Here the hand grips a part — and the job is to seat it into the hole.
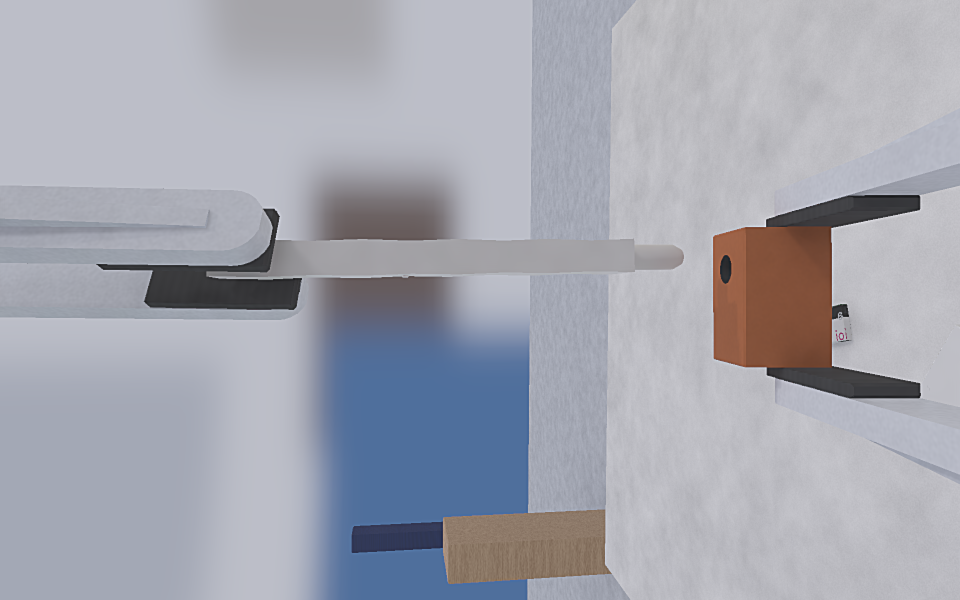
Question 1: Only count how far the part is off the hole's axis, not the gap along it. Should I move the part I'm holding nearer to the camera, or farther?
I should move it nearer.

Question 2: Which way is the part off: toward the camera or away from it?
Away from the camera, 1 mm.

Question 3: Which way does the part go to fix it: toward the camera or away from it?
Toward the camera, 1 mm.

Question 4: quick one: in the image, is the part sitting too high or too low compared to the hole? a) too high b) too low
a

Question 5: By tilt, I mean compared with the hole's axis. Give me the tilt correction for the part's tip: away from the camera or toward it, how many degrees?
Toward the camera, 12°

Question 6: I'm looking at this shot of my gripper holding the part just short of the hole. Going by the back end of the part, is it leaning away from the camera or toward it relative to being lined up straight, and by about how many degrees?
Toward the camera, 12°
